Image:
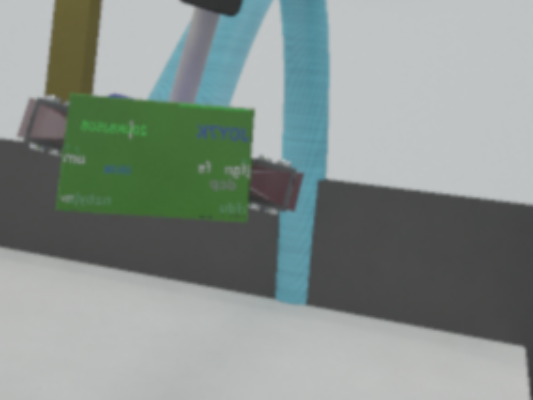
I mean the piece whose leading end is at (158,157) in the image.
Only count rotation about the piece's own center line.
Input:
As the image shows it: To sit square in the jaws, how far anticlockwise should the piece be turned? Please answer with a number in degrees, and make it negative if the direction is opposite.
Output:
-11.0
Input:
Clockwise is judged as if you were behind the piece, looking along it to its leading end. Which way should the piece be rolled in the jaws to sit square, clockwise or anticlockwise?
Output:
Anticlockwise
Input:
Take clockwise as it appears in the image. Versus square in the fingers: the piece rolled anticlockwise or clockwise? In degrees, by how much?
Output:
11.0° anticlockwise
